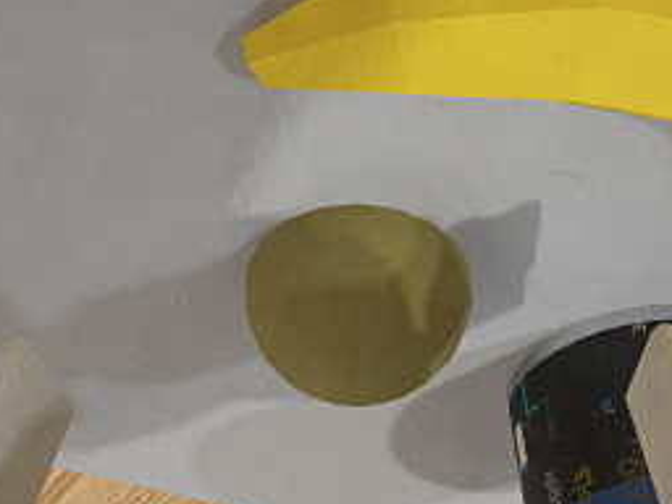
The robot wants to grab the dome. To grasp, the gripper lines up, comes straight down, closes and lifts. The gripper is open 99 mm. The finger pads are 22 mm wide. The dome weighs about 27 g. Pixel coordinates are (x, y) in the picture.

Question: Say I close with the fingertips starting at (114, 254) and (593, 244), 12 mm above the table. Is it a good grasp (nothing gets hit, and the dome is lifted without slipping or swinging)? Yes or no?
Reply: No
